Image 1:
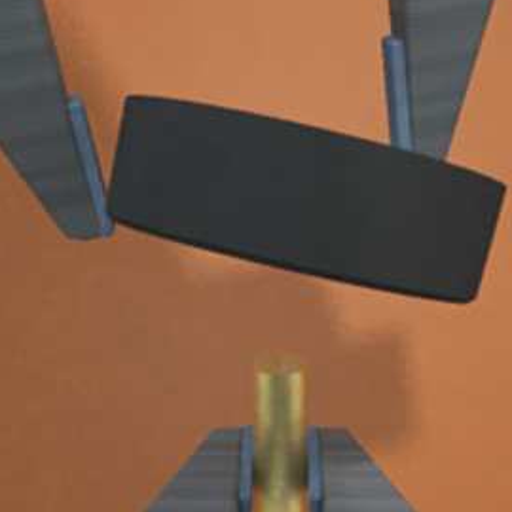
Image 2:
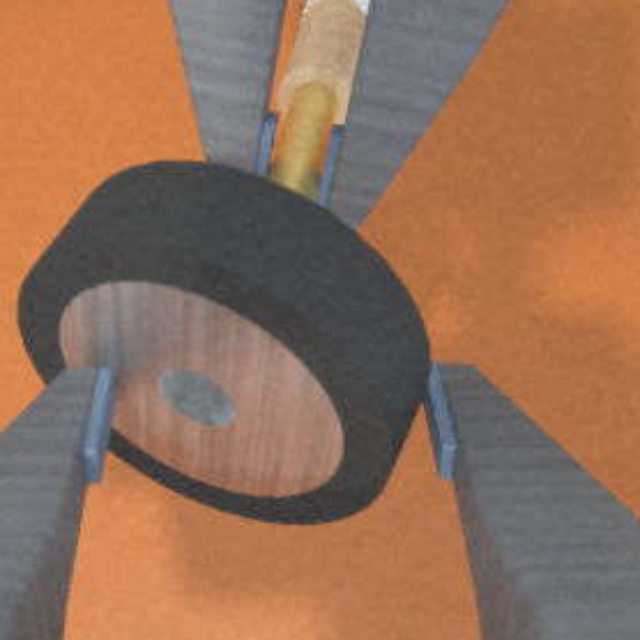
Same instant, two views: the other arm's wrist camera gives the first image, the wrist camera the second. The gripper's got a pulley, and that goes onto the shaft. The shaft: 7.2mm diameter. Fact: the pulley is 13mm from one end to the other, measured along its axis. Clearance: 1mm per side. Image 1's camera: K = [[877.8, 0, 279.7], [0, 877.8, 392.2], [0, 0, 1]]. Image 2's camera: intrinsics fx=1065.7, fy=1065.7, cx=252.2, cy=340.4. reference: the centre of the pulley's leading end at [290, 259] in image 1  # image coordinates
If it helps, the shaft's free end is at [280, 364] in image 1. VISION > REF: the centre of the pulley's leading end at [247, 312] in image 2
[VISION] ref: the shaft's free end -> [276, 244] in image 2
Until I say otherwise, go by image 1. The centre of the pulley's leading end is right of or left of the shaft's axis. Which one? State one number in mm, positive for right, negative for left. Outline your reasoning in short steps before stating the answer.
Leading end at [290, 259], shaft at [280, 364]
Gap along the axis ≈ 13.0 mm
Pushed straight on, it lands at [290, 360]
Its miss has a component of 10.0 px right
Scale that way ≈ 8.0 px/mm
Offset = 10.0 / 8.0 = 1.2 mm
Answer: 1.2
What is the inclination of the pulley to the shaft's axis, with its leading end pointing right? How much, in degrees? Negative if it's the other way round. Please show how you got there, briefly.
Leading end at [290, 259]
10 mm back along its center line: [310, 175]
If it were straight, that would be at [291, 174]
The difference has a component of 19.2 px right
At about 8.61 px/mm, that's 19.2 / 8.61 = 2.2 mm
Its tail end leans asin(2.2 / 10) = 13° that way, so its leading end points left
Answer: -13
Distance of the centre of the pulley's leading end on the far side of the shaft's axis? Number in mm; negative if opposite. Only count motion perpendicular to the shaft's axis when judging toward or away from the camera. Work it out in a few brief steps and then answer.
Image 1: leading end at [290, 259], shaft at [280, 364]
Image 2: leading end at [247, 312], shaft at [276, 244]
Let g be the gap along the axis, d the offset away from image 1's camera, and s the offset to the right in image 1
s ≈ 1.3 mm
In image 1 it looks 12.5 mm out along the axis: 0.93 g + 0.37 d = 12.5
In image 2 it looks 8.5 mm out along the axis: 0.58 g + 0.81 d + 0.06 s = 8.5
Solving: g = 13.0 mm, d = 1.1 mm
Answer: 1.1
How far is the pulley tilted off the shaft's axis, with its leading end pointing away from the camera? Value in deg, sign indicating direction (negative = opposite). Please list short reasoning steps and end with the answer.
If it were straight, the pulley would be seen about 75° from end-on
It's seen about 87° from end-on
Its tail end leans 87 - 75 = 12° away from the camera, so its leading end points towards the camera
Answer: -12
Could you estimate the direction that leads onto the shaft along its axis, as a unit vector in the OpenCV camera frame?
[0.00, 0.92, 0.40]
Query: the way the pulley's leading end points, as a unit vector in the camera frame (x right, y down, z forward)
[-0.22, 0.95, 0.20]
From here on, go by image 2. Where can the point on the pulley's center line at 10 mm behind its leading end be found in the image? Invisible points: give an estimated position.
[210, 375]
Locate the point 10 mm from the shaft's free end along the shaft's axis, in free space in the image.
[263, 292]
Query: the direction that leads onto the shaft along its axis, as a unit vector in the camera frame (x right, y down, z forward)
[0.17, -0.63, 0.76]
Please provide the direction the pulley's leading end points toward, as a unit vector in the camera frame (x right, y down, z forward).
[0.41, -0.70, 0.58]
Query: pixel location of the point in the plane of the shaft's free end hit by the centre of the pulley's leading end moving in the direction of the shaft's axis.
[265, 249]
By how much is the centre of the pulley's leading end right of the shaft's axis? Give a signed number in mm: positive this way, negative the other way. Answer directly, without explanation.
-1.2
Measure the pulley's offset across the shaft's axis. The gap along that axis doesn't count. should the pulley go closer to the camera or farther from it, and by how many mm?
closer to the camera, 1.1 mm
